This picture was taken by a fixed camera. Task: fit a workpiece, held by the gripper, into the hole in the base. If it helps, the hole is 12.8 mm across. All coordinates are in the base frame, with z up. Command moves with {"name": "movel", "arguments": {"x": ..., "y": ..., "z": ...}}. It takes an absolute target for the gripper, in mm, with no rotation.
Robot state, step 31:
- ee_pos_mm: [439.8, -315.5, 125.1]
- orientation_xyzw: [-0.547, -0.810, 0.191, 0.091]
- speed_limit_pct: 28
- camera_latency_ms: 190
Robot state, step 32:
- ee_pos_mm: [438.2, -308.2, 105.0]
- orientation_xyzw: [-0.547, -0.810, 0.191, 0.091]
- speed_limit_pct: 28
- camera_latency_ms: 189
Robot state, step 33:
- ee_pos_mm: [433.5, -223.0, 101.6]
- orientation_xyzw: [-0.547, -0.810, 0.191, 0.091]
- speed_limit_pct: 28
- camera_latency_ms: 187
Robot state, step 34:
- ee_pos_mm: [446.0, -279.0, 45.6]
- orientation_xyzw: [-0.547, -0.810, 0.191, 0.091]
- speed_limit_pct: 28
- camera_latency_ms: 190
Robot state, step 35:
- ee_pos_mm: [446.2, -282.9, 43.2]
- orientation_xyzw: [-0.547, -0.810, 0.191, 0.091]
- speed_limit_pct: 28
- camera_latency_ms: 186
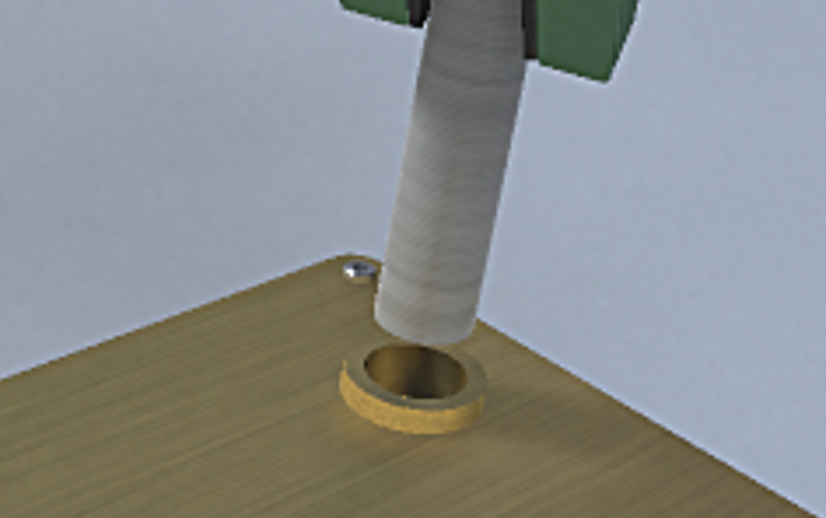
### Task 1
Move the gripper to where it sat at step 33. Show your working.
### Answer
Now at [446.2, -282.9, 43.2]
Move by [-12.7, 59.9, 58.4]
x: 446.2 - 12.7 = 433.5
y: -282.9 + 59.9 = -223.0
z: 43.2 + 58.4 = 101.6
=> {"name": "movel", "arguments": {"x": 433.5, "y": -223.0, "z": 101.6}}
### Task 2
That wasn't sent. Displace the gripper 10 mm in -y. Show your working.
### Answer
Now at [446.2, -282.9, 43.2]
Move by [0.0, -10.0, 0.0]
x: 446.2 + 0.0 = 446.2
y: -282.9 - 10.0 = -292.9
z: 43.2 + 0.0 = 43.2
=> {"name": "movel", "arguments": {"x": 446.2, "y": -292.9, "z": 43.2}}
